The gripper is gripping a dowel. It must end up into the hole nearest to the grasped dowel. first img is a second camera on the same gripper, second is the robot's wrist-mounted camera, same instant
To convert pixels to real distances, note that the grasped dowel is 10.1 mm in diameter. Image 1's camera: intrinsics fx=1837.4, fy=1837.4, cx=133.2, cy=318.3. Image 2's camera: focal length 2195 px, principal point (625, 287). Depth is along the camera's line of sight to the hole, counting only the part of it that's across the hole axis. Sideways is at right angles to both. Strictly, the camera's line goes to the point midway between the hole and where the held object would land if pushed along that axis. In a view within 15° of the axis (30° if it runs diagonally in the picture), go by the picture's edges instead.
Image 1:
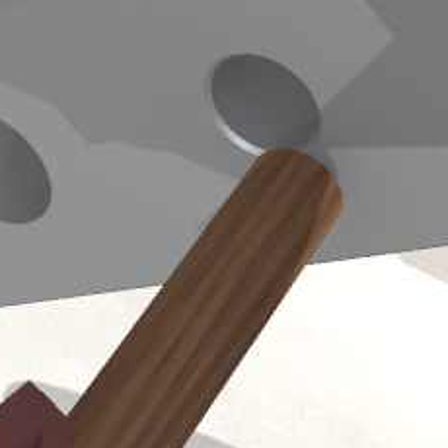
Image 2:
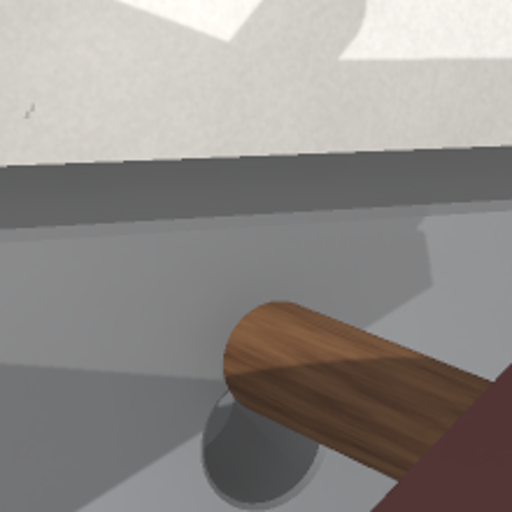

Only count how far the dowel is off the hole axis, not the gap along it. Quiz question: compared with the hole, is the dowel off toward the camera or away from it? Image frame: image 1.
Away from it
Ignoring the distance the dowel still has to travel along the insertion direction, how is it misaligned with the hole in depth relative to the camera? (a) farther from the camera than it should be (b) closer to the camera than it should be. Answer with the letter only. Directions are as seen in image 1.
a
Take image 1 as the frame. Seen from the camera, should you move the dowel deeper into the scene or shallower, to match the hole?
Shallower
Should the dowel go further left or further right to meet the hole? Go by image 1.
left
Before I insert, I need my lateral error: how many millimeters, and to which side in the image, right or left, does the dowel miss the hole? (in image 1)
7.6 mm, right
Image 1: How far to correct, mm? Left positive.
7.6 mm
